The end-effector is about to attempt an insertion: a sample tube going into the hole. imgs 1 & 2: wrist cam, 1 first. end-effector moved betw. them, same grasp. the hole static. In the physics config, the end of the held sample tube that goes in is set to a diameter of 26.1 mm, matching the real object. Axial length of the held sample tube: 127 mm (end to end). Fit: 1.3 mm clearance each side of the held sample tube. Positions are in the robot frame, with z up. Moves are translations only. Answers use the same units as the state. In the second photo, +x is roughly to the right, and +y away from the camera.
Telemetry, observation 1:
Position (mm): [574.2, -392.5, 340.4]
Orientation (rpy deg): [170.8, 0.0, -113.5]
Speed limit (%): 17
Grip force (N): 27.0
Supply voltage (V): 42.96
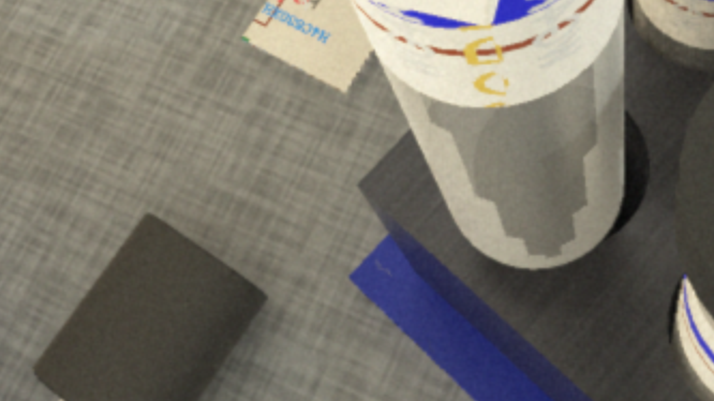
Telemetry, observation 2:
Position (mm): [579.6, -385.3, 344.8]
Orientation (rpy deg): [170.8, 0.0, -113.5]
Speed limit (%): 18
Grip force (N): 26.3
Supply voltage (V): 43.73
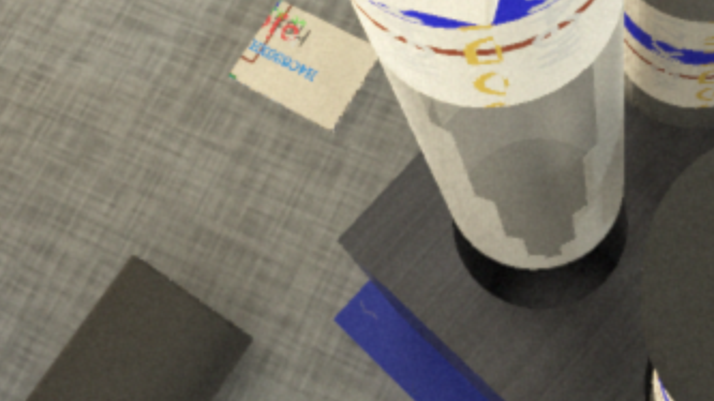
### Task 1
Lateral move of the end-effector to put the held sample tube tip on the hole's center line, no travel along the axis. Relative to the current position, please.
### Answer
[-0.6, 0.1, 0.0]
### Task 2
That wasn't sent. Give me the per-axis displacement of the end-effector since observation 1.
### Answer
[5.4, 7.2, 4.4]
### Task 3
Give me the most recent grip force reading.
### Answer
26.3 N
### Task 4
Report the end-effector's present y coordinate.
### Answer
-385.3
